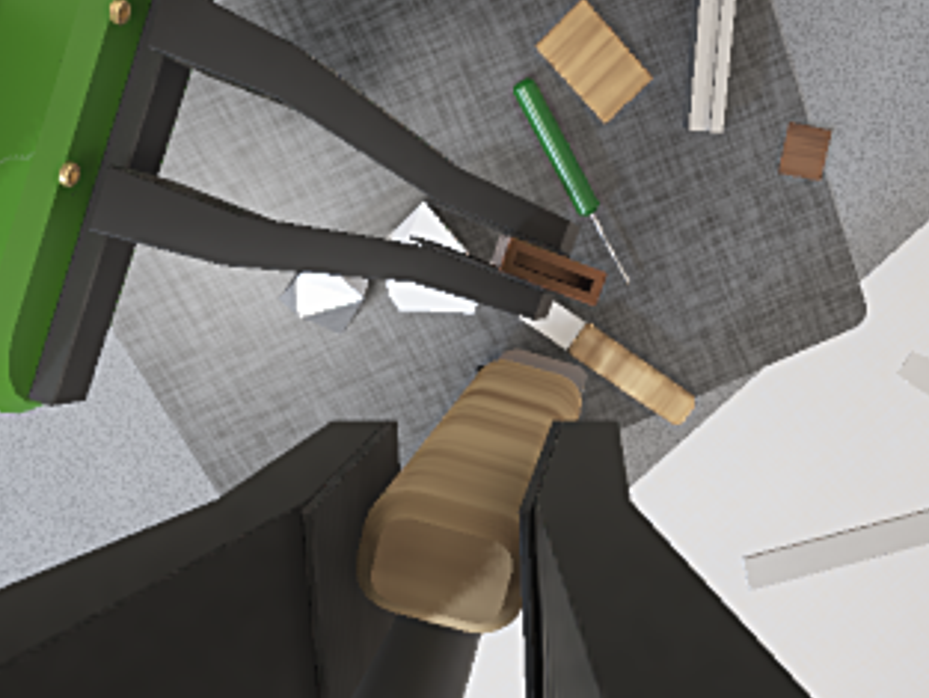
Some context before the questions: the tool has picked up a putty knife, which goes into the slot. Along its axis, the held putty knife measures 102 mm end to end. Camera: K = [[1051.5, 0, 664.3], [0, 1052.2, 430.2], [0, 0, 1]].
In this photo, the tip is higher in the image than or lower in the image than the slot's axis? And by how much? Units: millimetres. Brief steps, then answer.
Tip at (548, 360), slot at (553, 272)
Gap along the axis ≈ 18.5 mm
Pushed straight in, it lands at (540, 347)
Its miss has a component of 75.6 px toward the bottom of the picture
Scale that way ≈ 4.92 px/mm
Offset = 75.6 / 4.92 = 15.4 mm
Answer: lower, 15.4 mm

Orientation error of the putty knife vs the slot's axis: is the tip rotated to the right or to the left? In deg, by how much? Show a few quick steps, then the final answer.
Tip at (548, 360)
50 mm back along its center line: (514, 428)
If it were straight, that would be at (583, 407)
The difference has a component of 68.9 px to the left
At about 7.03 px/mm, that's 68.9 / 7.03 = 9.8 mm
Its tail end leans asin(9.8 / 50) = 11° that way, so its tip points to the right
Answer: right, 11°

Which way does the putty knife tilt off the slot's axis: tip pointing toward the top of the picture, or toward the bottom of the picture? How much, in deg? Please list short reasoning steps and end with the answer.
Tip at (548, 360)
50 mm back along its center line: (514, 428)
If it were straight, that would be at (583, 407)
The difference has a component of 20.1 px toward the bottom of the picture
At about 6.89 px/mm, that's 20.1 / 6.89 = 2.9 mm
Its tail end leans asin(2.9 / 50) = 3° that way, so its tip points toward the top of the picture
Answer: up, 3°

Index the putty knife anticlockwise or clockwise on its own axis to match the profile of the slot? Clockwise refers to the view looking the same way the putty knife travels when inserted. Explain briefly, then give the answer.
Across its tip, its midline runs from (516, 350) to (581, 369)
Matched to the slot, that would run from (517, 347) to (580, 372)
So it's rolled about 5° anticlockwise
Answer: clockwise

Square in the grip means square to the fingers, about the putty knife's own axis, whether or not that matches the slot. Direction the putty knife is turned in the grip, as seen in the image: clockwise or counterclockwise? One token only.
clockwise

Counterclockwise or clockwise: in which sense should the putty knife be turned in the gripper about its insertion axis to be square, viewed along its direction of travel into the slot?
Counterclockwise

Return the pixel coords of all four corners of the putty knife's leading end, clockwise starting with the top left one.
(517, 348), (581, 366), (580, 371), (516, 353)

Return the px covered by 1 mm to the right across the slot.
4.9

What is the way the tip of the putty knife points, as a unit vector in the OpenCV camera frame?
[-0.01, -0.26, 0.97]

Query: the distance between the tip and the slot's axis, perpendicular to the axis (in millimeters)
15.7 mm
